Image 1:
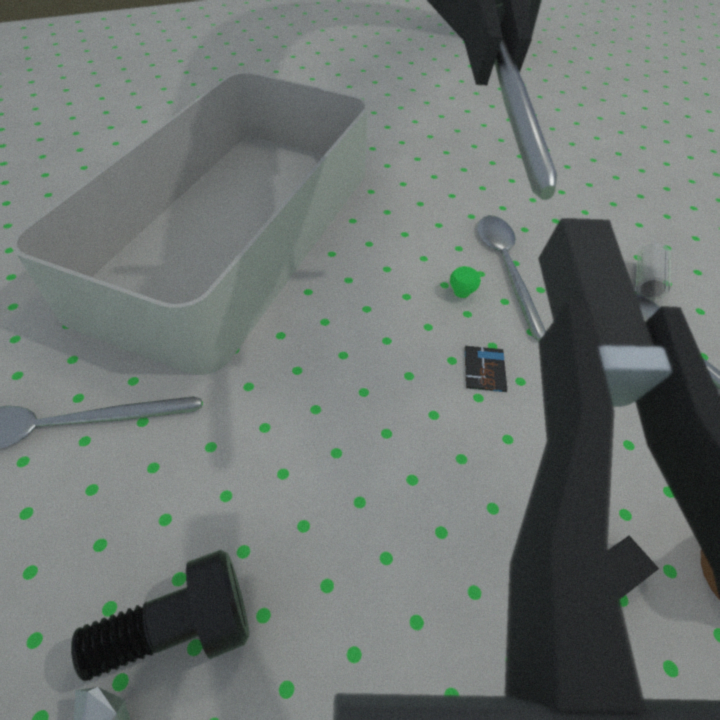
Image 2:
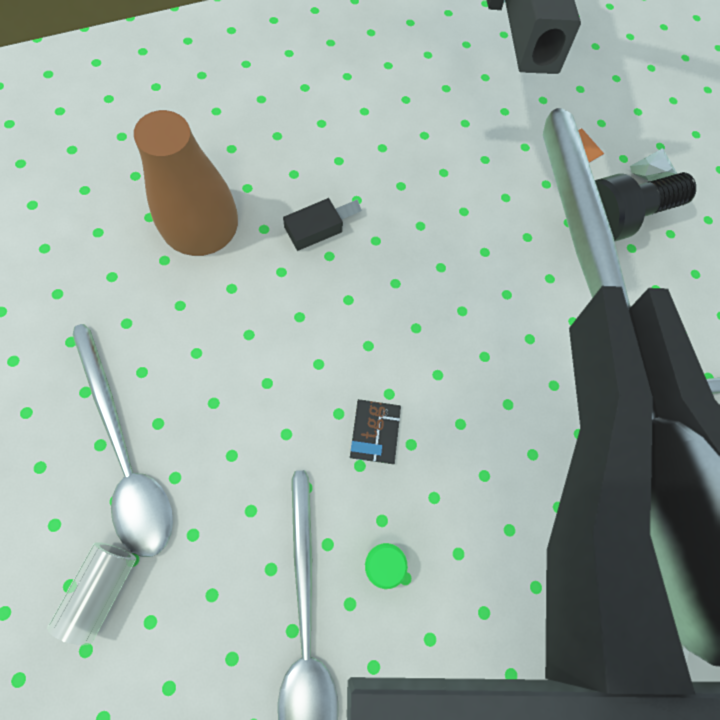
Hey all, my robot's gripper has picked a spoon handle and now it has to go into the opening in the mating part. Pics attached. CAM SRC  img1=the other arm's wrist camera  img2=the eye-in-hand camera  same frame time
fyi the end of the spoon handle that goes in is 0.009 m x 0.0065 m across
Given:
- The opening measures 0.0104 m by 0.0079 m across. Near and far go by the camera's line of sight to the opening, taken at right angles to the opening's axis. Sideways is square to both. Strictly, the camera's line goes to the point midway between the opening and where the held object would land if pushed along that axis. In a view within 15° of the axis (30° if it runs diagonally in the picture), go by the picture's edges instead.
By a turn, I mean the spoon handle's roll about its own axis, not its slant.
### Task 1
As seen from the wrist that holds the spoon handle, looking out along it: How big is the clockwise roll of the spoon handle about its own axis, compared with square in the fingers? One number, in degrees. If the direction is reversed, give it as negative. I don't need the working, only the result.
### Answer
+11.1
